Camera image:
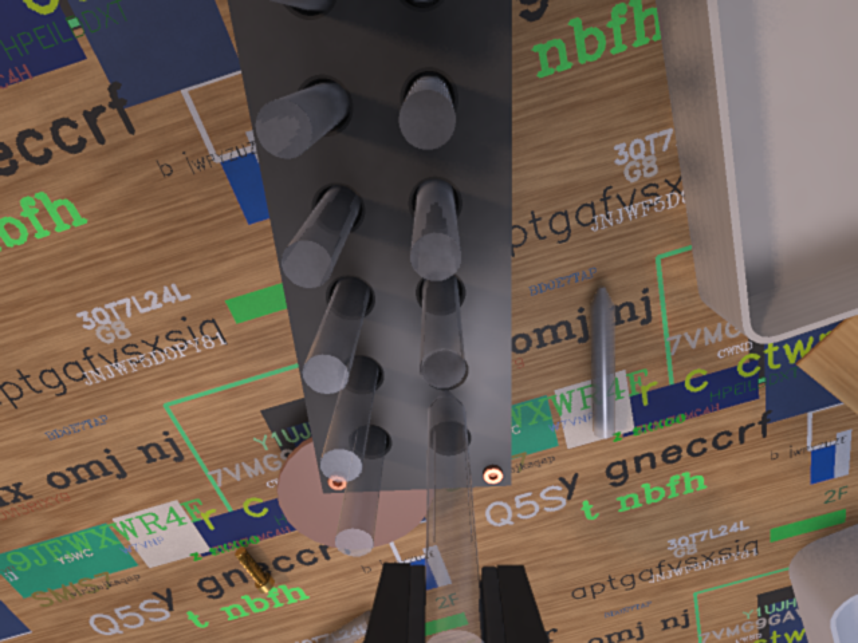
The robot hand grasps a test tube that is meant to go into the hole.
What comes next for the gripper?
It's lined up and straight, so push it straight in.
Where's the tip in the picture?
[446, 393]
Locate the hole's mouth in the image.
[445, 370]
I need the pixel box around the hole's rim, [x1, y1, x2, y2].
[424, 352, 465, 388]
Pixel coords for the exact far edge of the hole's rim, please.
[445, 388]
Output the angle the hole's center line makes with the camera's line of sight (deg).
31°
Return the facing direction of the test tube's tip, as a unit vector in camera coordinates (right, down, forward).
[0.01, -0.44, 0.90]
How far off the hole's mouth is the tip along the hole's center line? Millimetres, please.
12.0 mm
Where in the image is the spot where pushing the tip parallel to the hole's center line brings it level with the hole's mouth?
[445, 368]
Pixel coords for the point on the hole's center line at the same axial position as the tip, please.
[446, 396]
